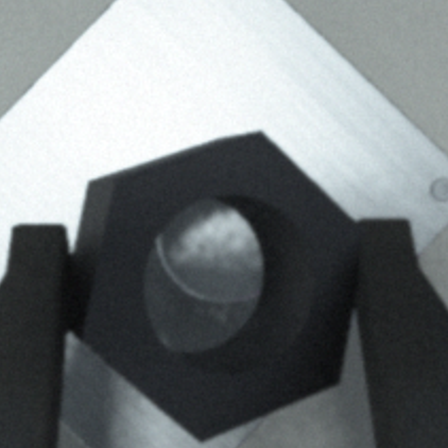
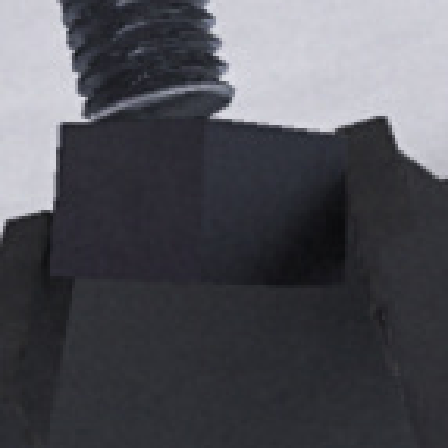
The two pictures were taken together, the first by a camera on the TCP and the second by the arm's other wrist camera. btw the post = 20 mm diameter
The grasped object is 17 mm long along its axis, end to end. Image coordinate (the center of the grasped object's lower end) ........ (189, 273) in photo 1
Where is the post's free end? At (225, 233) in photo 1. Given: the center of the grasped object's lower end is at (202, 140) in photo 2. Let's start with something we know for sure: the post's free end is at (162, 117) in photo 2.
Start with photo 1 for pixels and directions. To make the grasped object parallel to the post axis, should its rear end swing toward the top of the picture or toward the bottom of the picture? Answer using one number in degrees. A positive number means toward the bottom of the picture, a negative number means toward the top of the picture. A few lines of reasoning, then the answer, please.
Leading end at (189, 273)
10 mm back along its center line: (212, 279)
If it were straight, that would be at (189, 279)
The difference has a component of 0.6 px toward the bottom of the picture
At about 8.17 px/mm, that's 0.6 / 8.17 = 0.1 mm
Its rear end leans asin(0.1 / 10) = 1° that way, so its leading end points toward the top of the picture
So: -1

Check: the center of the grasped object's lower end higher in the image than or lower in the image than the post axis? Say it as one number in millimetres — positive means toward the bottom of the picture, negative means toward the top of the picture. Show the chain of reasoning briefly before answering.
Leading end at (189, 273), post at (225, 233)
Gap along the axis ≈ 5.0 mm
Pushed straight on, it lands at (189, 270)
Its miss has a component of 37.0 px toward the bottom of the picture
Scale that way ≈ 7.26 px/mm
Offset = 37.0 / 7.26 = 5.1 mm
So: 5.1
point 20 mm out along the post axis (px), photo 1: (232, 239)
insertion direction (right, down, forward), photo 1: [-0.01, 0.03, 1.00]
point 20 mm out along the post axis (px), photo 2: (201, 272)
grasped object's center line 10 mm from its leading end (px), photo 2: (198, 223)
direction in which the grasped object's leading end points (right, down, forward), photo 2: [0.04, -0.96, 0.27]
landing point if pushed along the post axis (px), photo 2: (191, 100)

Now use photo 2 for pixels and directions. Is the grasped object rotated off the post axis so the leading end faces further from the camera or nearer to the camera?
nearer

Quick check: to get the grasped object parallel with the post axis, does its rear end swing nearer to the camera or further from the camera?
nearer
